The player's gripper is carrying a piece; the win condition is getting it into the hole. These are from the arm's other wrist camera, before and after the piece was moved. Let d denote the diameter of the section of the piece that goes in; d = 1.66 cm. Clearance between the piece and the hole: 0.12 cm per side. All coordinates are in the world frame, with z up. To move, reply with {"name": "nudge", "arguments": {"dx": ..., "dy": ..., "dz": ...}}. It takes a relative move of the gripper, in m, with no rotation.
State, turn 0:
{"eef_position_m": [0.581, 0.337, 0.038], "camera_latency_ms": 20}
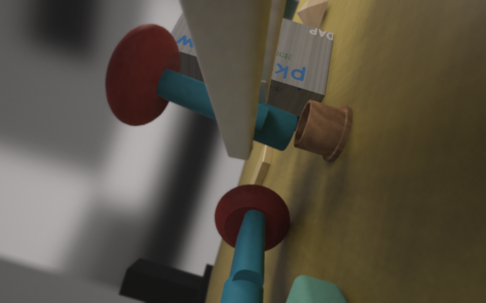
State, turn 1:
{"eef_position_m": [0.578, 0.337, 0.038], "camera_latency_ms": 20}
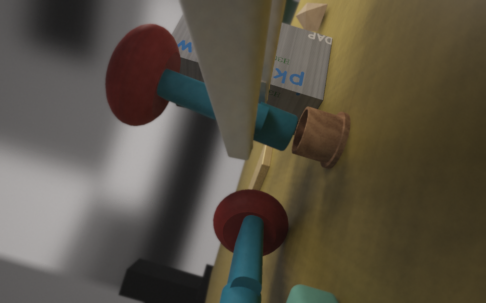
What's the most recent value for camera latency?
20 ms
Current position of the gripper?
[0.578, 0.337, 0.038]
